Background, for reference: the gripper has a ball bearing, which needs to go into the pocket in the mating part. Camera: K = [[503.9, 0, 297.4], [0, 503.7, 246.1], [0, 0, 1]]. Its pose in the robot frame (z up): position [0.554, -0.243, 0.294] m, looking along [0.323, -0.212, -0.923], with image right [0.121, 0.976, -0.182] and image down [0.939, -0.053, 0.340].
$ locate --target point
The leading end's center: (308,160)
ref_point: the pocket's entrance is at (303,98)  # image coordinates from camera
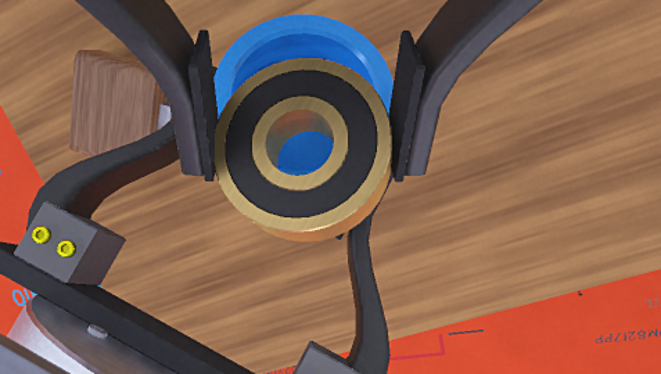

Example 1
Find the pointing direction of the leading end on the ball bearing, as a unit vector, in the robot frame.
[0.48, -0.04, -0.87]
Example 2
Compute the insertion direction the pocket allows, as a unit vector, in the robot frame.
[0.47, -0.23, -0.85]
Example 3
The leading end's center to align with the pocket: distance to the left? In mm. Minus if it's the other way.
2.3
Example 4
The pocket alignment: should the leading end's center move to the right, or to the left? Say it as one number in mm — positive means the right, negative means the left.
-2.3
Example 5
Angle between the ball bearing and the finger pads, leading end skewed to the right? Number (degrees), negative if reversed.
11
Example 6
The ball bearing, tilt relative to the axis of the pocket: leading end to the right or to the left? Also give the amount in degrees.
right, 11°
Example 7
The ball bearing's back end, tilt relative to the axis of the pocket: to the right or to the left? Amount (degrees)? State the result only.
left, 11°
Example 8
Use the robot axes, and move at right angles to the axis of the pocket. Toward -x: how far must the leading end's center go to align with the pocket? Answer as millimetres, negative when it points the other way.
19.4
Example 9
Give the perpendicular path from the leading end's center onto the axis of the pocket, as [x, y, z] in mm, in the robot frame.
[-19.4, -0.3, -10.6]
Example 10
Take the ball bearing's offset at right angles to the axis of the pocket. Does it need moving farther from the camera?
Yes.
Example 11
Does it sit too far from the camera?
No.
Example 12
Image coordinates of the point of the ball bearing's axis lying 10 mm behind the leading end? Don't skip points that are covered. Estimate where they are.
(300,145)
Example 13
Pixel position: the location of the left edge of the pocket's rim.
(230,93)
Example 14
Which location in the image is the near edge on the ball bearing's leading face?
(302,241)
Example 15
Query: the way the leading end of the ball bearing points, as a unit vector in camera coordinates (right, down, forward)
[0.18, 0.16, 0.97]
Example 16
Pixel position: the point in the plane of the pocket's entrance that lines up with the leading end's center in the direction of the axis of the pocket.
(306,178)
